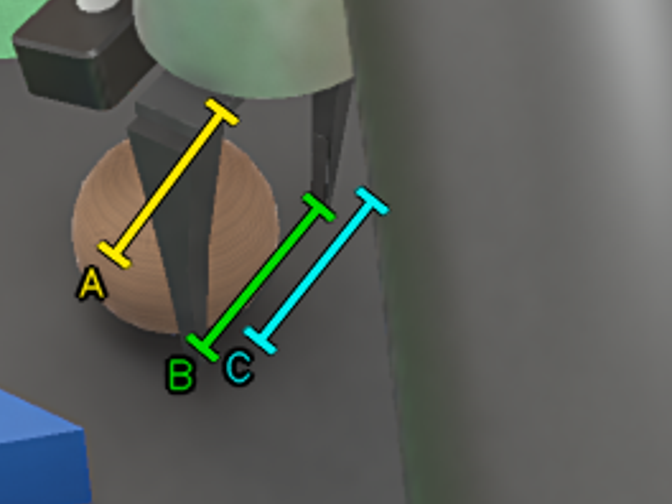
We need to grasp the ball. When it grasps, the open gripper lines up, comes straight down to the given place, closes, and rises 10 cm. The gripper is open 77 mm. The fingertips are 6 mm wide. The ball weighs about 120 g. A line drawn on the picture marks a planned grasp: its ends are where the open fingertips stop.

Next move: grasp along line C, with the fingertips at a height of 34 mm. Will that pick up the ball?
No.
